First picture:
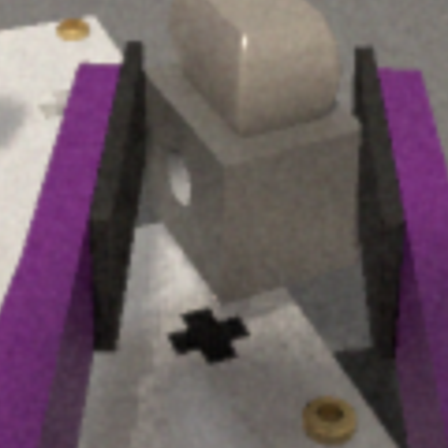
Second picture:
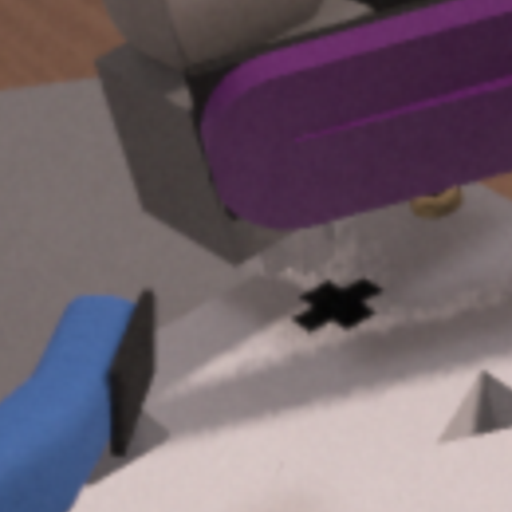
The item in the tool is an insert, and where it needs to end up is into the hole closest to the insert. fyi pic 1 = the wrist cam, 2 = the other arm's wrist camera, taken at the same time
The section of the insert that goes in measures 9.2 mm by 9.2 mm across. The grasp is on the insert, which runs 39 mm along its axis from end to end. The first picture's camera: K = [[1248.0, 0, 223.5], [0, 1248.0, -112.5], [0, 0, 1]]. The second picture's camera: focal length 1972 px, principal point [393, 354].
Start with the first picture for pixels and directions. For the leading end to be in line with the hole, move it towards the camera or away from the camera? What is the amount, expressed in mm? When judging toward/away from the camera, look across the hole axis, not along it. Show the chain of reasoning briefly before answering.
The first picture: leading end at [245, 286], hole at [208, 335]
The second picture: leading end at [292, 254], hole at [337, 304]
Let g be the gap along the axis, d the offset away from the first picture's camera, and s the offset to the right in the first picture
s ≈ 4.2 mm
In the first picture it looks 5.7 mm out along the axis: 0.76 g + 0.64 d - 0.01 s = 5.7
In the second picture it looks -3.1 mm across the axis (right is positive): -1.0 d - 0.01 s = -3.1
Solving: g = 5.0 mm, d = 3.1 mm
So: 3.1 mm towards
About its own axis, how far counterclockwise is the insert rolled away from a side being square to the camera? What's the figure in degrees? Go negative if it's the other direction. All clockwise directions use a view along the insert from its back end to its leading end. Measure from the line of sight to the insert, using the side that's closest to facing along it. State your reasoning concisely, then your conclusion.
Across its leading end, its midline runs from [212, 296] to [277, 276]
Square to the camera, that would run from [209, 285] to [281, 287]
So it's rolled about 28° counterclockwise
So: 28
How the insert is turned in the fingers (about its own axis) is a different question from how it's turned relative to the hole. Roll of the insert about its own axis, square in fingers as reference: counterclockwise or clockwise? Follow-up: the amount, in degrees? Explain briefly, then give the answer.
Across its leading end, its midline runs from [212, 296] to [277, 276]
Square in the fingers, that would run from [209, 285] to [281, 287]
So it's rolled about 28° counterclockwise
So: 28° counterclockwise
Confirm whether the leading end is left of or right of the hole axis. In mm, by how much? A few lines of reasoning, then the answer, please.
Leading end at [245, 286], hole at [208, 335]
Gap along the axis ≈ 4.9 mm
Pushed straight in, it lands at [244, 319]
Its miss has a component of 34.7 px right
Scale that way ≈ 8.17 px/mm
Offset = 34.7 / 8.17 = 4.2 mm
So: 4.2 mm right
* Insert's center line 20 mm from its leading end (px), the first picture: [249, 146]
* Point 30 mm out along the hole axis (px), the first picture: [214, 119]
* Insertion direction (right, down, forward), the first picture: [-0.02, 0.94, 0.35]
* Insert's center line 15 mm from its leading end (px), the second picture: [258, 133]
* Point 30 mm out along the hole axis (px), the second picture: [266, 56]
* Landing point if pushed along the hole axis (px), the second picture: [303, 291]
